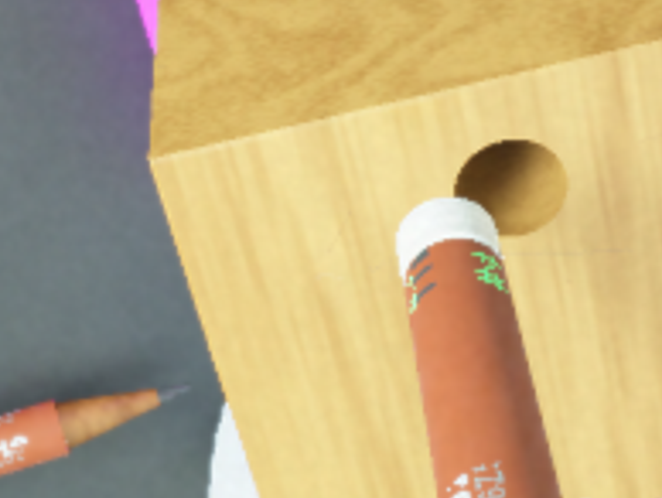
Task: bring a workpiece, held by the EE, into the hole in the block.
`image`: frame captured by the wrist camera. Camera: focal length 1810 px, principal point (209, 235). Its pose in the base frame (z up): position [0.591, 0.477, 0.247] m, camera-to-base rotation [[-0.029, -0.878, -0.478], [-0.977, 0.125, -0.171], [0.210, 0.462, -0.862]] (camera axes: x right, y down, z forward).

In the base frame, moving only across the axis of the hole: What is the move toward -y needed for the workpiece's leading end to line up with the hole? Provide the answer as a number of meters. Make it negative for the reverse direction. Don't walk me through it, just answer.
0.0098
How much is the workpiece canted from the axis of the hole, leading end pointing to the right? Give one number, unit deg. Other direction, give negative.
0
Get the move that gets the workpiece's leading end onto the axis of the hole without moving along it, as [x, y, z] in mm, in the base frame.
[-4.3, -9.8, 1.9]
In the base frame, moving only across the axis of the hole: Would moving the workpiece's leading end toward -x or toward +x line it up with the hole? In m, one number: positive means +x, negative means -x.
-0.0043
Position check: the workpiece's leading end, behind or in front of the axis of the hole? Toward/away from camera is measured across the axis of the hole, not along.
In front
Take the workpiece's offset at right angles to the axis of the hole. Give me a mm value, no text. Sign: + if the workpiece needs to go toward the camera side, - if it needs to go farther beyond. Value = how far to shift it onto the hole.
-6.7
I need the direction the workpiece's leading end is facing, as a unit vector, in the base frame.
[0.06, -0.21, -0.98]
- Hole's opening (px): (510, 189)
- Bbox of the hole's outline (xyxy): [453, 139, 567, 237]
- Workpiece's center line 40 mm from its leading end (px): (492, 465)
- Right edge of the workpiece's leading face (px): (485, 225)
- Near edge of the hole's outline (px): (499, 141)
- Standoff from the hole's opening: 0.0172 m
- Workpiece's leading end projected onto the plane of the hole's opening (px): (429, 159)
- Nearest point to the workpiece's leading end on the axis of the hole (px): (532, 265)
